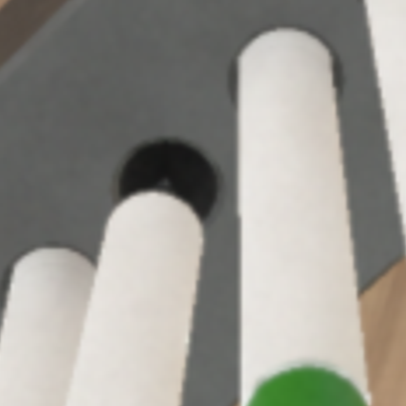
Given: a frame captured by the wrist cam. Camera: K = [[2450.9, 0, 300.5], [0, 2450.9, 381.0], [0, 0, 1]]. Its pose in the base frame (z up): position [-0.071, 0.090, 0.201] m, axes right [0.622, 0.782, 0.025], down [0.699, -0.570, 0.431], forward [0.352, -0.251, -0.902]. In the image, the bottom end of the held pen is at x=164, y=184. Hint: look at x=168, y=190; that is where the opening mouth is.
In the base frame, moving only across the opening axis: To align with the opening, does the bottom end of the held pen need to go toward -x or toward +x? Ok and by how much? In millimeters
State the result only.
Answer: 1 mm +x
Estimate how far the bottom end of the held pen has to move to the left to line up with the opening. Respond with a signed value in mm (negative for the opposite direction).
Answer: 0
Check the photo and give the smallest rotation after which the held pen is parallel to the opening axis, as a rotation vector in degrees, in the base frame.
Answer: [-3, 1, 0]
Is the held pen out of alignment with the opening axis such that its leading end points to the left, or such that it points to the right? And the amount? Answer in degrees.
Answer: 2° right
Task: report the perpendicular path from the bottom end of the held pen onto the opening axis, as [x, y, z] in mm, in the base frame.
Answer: [0.6, -0.1, 0.0]
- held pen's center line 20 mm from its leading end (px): x=144, y=290
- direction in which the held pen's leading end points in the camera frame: [0.02, -0.45, 0.90]
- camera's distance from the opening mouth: 19.1 cm
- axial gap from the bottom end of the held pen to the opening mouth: 0 mm
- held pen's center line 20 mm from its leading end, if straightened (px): x=157, y=286
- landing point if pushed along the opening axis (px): x=164, y=183
